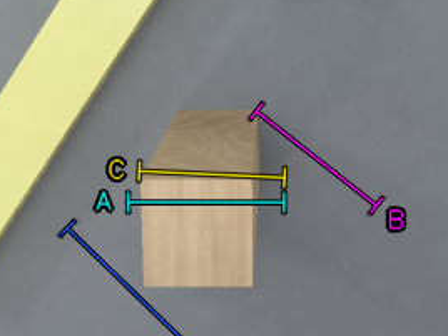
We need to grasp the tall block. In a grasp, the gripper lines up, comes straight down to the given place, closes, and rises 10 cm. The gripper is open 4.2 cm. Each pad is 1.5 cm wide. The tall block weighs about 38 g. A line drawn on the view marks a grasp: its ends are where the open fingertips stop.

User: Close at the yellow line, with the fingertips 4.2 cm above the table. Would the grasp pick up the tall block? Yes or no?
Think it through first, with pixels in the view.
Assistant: Open fingertips: [139, 171] and [284, 177]
Way in: clear.
The fingers overlap it by 4.5 cm from their tips.
Width at the pads: 2.6 cm
Once gripped, the pads press on it head-on.
Weight: about 38 g
Center of mass: [209, 185], 0.3 cm horizontally from the middle of where it's gripped
The pads can hold that.
Answer: Yes
